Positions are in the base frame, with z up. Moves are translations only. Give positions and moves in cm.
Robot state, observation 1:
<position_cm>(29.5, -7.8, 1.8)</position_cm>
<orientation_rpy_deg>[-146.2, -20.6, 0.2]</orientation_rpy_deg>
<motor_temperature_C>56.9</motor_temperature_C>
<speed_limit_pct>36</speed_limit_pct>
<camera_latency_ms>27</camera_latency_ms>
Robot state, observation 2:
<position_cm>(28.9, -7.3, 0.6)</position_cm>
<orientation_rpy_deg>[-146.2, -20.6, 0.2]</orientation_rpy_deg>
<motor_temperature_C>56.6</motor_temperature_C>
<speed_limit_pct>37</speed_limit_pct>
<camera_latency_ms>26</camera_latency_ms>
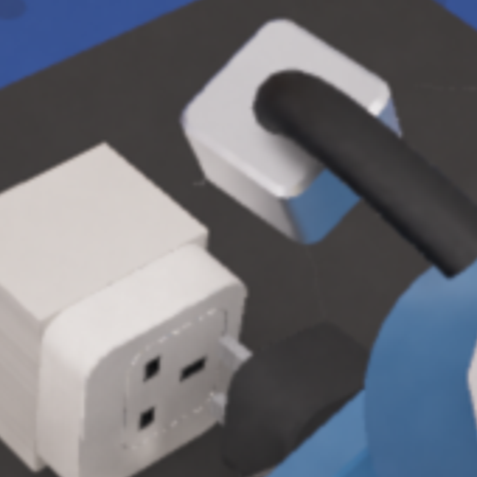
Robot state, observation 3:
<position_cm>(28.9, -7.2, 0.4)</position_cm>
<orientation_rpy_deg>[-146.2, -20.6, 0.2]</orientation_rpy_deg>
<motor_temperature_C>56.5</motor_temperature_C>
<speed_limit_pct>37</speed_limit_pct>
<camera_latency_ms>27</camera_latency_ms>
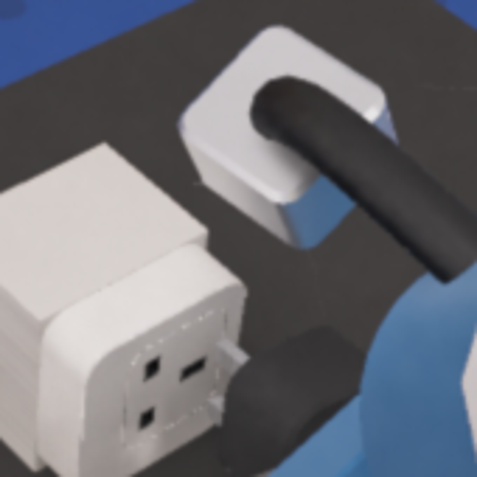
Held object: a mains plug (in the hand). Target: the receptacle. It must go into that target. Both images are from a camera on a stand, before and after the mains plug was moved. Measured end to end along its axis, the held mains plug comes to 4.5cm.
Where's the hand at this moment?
(28.9, -7.2, 0.4)
